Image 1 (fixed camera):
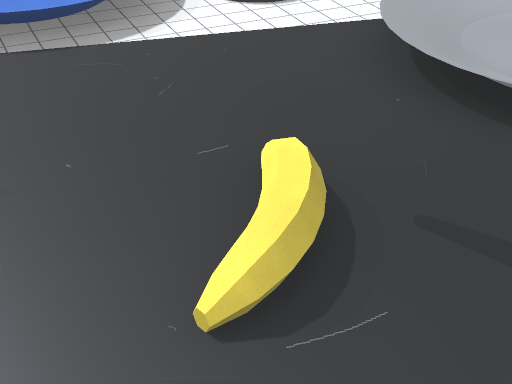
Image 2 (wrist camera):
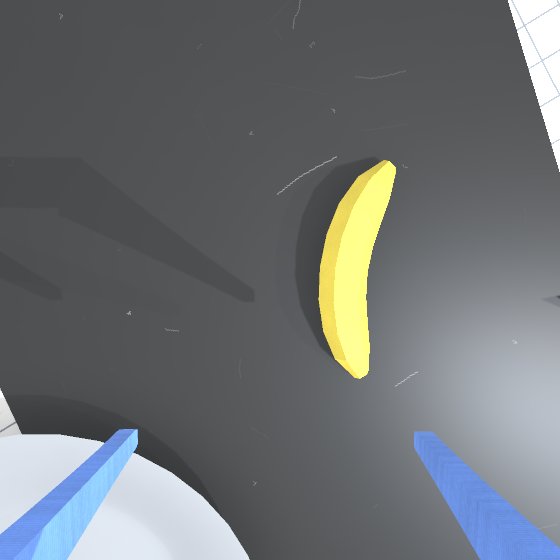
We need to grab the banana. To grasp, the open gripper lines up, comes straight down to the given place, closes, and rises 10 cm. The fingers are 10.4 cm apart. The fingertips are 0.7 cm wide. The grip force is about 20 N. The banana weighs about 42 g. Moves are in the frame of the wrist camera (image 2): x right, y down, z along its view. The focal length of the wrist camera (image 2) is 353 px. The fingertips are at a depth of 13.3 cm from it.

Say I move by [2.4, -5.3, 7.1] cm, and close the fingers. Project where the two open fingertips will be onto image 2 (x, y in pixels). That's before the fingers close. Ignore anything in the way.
[228, 289] and [408, 291]

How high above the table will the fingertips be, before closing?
0.7 cm

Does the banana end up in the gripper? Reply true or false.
true
